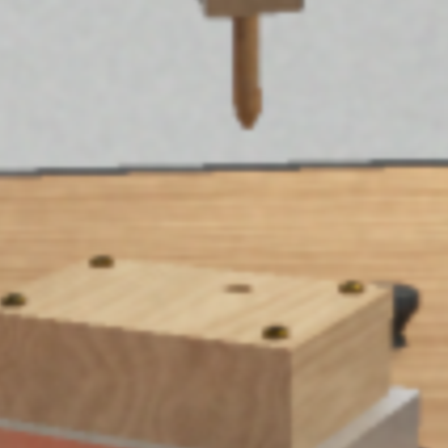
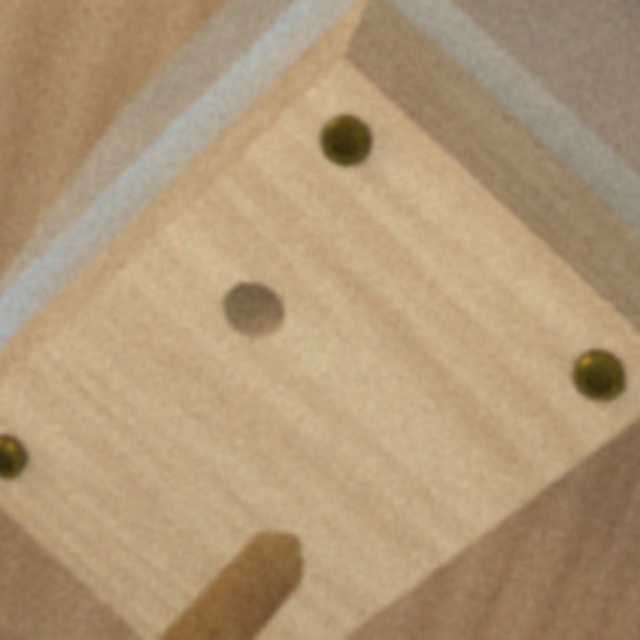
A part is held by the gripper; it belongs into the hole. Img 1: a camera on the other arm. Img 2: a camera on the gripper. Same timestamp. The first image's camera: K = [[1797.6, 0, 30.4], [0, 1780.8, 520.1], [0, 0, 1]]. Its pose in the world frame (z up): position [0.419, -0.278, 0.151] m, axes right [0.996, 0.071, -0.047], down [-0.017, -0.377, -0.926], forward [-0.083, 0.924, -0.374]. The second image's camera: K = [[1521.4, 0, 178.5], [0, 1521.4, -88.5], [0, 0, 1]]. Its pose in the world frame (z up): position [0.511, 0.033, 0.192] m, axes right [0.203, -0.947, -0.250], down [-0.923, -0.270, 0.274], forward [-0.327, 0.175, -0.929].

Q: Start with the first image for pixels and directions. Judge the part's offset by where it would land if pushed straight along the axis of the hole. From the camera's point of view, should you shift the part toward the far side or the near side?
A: The far side
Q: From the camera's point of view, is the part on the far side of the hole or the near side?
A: The near side
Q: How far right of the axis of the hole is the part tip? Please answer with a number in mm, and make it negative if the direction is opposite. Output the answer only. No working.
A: 1.9
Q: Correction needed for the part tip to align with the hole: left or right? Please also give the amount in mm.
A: left, 1.9 mm
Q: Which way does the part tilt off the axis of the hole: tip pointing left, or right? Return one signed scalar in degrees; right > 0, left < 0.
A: 1
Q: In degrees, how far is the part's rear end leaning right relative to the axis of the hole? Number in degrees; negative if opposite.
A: -1
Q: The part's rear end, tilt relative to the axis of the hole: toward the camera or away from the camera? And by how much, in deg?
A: away, 18°
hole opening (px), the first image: [237, 288]
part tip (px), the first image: [248, 130]
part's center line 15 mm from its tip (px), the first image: [245, 41]
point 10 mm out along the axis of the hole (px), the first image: [237, 234]
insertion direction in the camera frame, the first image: [0.05, 0.93, 0.37]
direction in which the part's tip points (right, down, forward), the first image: [0.03, 1.00, 0.07]
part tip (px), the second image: [293, 541]
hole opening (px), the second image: [253, 309]
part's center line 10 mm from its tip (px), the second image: [225, 617]
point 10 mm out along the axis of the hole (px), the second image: [230, 368]
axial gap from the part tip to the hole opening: 30.3 mm
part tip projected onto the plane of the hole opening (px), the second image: [351, 327]
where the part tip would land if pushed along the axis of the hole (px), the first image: [248, 302]
